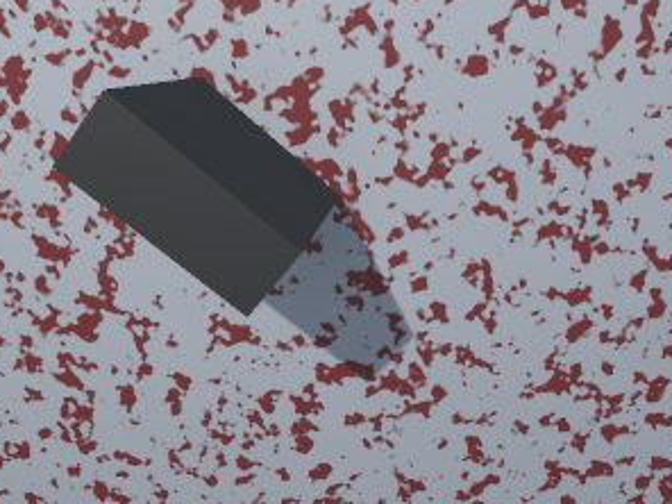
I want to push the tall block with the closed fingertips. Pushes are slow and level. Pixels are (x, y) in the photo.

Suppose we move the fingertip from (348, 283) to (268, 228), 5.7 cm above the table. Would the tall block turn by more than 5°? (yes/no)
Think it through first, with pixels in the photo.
In the photo, it goes mostly left.
The center of mass is at (222, 184). Projected to the push's height, it's at (211, 190).
The push's line passes through the center of mass.
Pushing left, through the center of mass, slides it with almost no turn.
Answer: no
